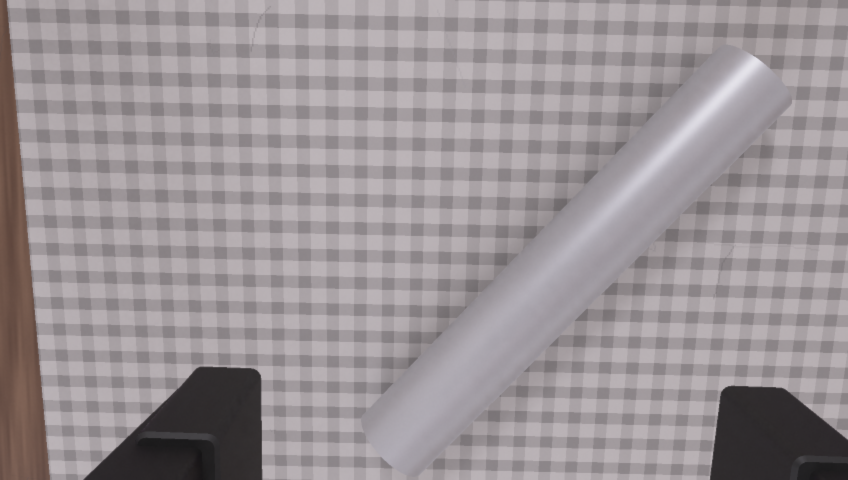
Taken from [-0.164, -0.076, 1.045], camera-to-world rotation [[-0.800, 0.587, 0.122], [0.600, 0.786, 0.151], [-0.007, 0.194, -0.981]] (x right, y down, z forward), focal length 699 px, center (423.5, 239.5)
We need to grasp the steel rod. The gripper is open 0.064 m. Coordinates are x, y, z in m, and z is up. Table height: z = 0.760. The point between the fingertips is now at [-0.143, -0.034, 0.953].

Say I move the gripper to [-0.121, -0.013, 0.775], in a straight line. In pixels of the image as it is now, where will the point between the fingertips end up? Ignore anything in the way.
[438, 296]

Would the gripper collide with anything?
Yes.

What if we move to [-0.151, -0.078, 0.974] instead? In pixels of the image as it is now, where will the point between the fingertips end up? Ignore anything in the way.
[317, 171]
